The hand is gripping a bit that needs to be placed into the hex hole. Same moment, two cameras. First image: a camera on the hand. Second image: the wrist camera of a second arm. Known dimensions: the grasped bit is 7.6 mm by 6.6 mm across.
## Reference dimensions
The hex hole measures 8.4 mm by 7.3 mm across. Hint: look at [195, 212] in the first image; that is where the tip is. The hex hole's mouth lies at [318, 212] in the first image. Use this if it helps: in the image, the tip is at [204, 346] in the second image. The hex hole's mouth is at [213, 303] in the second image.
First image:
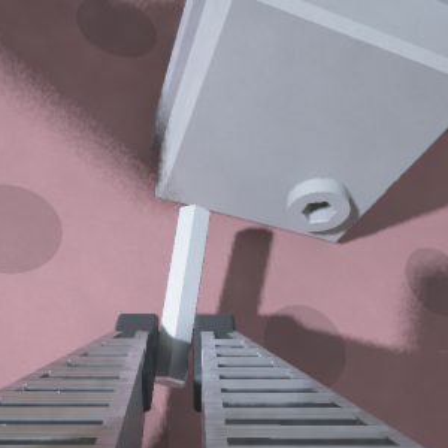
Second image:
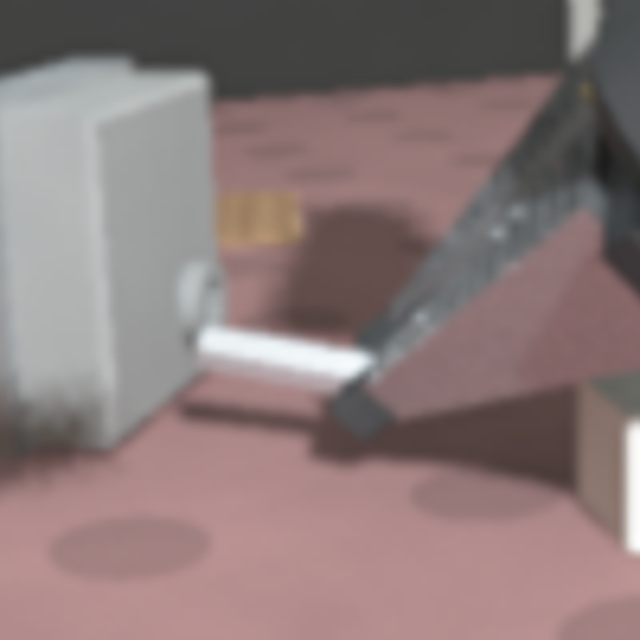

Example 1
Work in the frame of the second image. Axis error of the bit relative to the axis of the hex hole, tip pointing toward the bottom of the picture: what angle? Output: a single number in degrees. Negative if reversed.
-7.4

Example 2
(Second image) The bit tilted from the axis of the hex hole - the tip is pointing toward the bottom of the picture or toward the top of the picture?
up

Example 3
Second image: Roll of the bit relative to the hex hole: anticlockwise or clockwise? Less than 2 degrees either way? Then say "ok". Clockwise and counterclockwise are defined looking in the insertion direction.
anticlockwise

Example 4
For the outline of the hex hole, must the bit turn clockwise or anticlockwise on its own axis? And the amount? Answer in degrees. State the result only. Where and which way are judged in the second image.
clockwise, 16.0 degrees

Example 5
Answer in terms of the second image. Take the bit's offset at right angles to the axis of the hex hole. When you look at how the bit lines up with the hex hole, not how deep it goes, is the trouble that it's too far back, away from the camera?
No
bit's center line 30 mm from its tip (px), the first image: [176, 338]
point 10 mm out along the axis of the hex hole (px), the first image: [319, 246]
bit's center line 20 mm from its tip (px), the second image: [316, 367]
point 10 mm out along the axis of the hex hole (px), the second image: [264, 305]
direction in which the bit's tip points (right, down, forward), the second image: [-0.95, -0.10, 0.28]
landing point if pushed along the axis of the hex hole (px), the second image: [147, 343]
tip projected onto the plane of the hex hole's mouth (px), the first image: [198, 176]

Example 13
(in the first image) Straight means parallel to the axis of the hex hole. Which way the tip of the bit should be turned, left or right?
It should be turned to the left.

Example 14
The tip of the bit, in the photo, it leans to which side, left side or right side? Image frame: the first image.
right

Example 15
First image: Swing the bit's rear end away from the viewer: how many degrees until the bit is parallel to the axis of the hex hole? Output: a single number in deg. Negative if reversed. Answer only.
-5.6

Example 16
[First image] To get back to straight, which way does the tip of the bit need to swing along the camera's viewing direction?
Away from the camera
